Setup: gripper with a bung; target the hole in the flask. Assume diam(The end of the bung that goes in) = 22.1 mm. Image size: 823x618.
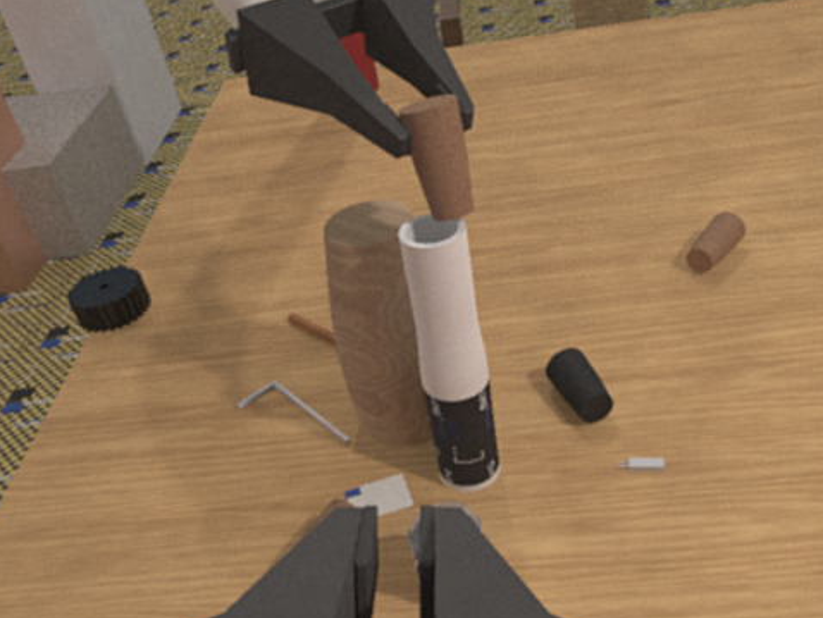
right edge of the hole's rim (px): [458, 225]
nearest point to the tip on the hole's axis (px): [430, 222]
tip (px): [453, 213]
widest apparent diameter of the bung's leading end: 42 px
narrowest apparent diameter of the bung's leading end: 13 px
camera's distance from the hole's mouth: 34.5 cm
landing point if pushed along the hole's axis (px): [454, 220]

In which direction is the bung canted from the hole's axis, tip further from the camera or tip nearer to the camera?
nearer

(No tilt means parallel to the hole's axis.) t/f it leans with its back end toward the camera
false

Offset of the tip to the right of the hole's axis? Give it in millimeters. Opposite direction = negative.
9.7
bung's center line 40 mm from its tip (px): [430, 116]

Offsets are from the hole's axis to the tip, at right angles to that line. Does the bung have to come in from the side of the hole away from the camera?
Yes
